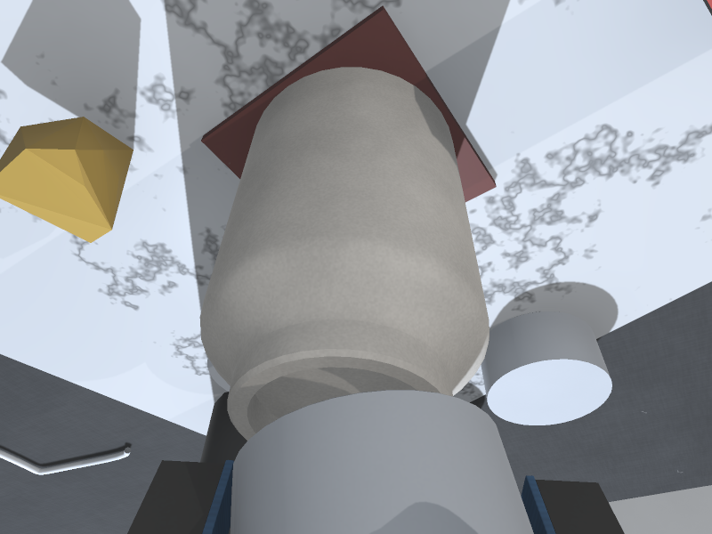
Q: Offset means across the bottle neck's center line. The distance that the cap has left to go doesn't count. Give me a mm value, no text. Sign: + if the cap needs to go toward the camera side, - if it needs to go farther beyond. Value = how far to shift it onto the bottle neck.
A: 0.9
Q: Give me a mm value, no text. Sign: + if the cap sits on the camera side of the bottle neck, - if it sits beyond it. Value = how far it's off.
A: -0.9
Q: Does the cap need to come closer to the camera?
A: Yes.
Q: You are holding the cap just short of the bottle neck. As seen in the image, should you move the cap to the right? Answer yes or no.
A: No
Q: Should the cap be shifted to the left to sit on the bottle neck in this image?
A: Yes
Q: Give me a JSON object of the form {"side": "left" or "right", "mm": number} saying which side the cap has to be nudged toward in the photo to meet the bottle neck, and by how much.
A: {"side": "left", "mm": 6.7}
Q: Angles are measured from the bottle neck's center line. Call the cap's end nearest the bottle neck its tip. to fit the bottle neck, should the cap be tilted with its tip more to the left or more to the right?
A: right
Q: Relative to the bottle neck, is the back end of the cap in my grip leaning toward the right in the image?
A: Yes
